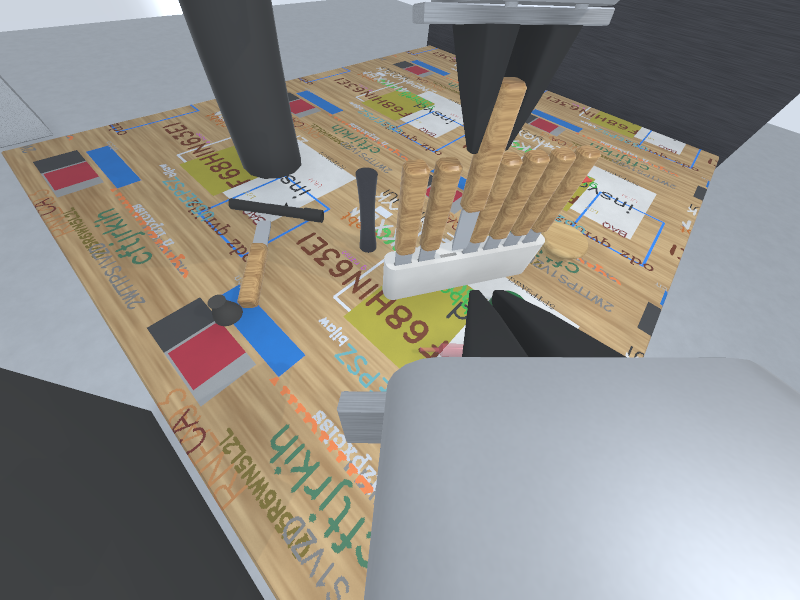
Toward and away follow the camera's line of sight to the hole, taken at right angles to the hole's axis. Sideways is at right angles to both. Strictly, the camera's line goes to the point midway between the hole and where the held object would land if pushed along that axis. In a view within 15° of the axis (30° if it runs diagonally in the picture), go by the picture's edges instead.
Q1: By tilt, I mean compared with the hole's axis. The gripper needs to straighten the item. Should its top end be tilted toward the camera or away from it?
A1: toward
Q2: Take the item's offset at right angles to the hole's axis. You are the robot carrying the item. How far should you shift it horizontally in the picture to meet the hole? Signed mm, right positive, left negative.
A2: -7 mm
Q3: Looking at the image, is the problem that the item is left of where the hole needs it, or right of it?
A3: It's right of it.
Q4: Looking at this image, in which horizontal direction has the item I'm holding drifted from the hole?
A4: To the right.
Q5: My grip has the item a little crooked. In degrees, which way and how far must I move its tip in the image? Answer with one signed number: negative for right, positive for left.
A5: 3°
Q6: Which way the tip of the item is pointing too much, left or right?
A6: It points too much to the right.
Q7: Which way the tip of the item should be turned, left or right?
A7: It should be turned to the left.
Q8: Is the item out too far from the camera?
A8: No
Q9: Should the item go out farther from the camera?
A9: Yes
